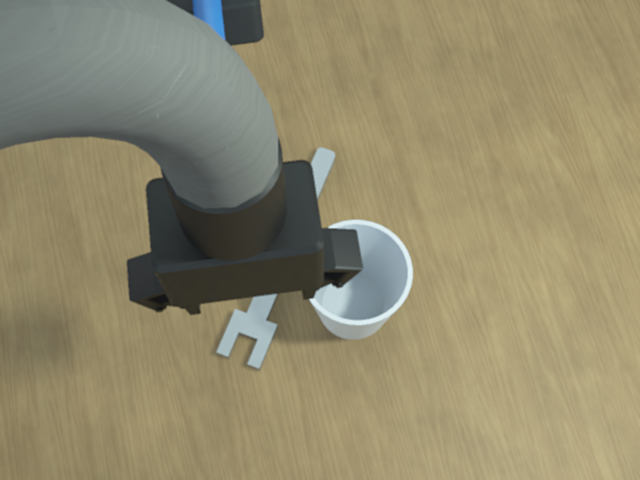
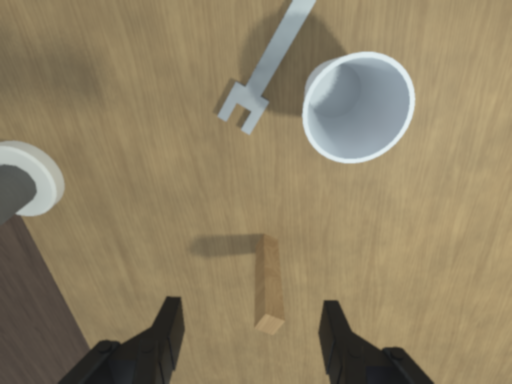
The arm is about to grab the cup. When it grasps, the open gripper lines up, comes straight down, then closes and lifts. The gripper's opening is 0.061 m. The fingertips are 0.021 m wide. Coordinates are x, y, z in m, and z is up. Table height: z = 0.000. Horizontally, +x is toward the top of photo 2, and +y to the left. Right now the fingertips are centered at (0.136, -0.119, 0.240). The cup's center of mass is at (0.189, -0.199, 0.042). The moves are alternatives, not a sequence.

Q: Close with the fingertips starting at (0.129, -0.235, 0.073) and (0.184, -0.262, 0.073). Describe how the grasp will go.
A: The fingers miss it, and close on air.

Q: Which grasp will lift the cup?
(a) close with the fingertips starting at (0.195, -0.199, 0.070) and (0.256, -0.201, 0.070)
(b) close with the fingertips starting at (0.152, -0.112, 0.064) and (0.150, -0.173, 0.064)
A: (a)
